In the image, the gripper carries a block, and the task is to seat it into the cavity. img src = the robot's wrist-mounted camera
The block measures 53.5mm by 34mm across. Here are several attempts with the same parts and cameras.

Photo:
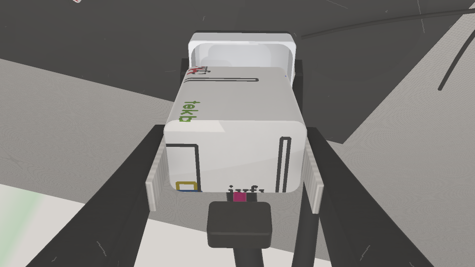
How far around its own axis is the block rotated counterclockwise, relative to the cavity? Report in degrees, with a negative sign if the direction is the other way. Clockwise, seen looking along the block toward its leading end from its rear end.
0
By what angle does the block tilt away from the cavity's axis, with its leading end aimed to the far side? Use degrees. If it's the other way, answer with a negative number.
0
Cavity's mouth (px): [241, 77]
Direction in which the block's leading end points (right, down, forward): [0.00, -0.51, 0.86]

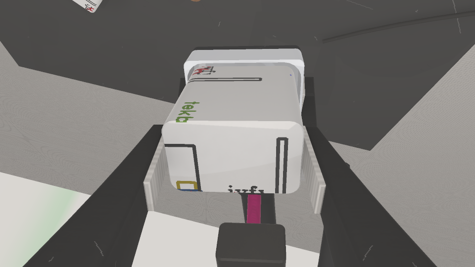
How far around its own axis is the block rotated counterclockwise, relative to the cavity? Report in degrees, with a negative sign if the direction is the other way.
0
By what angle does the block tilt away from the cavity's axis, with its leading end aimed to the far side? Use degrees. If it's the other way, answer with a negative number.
0
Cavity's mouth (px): [244, 99]
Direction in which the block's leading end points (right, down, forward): [0.08, -0.51, 0.85]

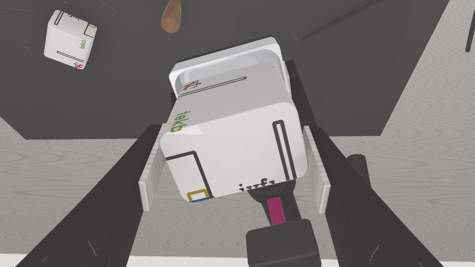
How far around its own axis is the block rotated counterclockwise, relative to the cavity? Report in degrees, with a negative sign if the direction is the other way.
0
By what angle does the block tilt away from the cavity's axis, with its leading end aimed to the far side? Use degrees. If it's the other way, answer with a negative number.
0
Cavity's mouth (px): [232, 95]
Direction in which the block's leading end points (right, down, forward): [-0.02, -0.44, 0.90]

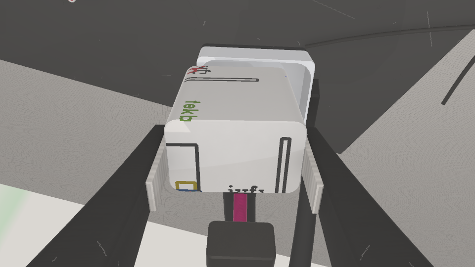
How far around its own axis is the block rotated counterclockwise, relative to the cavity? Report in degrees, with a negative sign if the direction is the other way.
1
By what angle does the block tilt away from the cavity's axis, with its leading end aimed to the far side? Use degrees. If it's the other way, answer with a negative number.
0
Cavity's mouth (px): [253, 97]
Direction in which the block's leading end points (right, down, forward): [0.00, -0.51, 0.86]

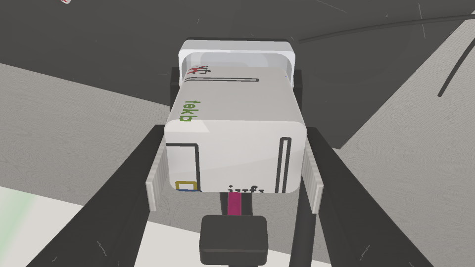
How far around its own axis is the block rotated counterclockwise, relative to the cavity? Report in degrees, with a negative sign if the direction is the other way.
0
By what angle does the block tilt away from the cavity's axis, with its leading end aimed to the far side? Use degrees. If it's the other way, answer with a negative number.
0
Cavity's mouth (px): [236, 88]
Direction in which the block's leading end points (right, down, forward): [0.00, -0.51, 0.86]

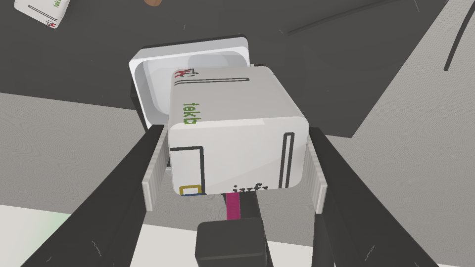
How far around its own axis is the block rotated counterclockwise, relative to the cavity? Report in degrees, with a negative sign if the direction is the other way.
-8
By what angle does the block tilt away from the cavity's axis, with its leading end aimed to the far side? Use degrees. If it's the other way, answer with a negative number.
2
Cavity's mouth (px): [194, 92]
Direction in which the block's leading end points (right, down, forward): [-0.15, -0.49, 0.86]
